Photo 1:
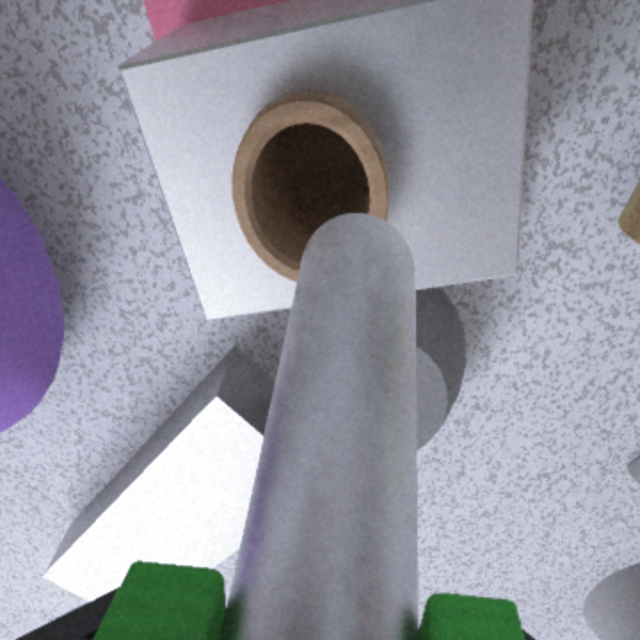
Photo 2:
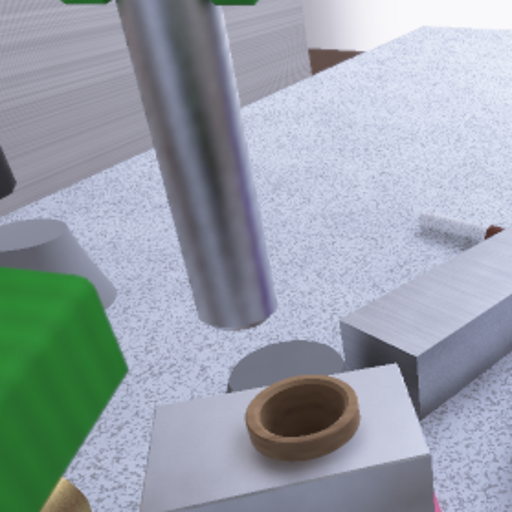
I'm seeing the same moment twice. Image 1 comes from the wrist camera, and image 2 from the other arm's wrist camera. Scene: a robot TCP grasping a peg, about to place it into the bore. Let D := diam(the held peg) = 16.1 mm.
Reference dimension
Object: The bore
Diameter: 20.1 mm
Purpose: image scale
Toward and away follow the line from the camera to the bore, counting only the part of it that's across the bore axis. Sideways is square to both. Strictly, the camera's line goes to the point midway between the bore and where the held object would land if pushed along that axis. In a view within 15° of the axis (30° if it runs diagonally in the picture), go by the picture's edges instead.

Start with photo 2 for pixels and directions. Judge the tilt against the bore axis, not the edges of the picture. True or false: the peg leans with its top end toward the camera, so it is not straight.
False

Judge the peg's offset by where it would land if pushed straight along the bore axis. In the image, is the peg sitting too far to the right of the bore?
No

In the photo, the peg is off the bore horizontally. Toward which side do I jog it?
The right side
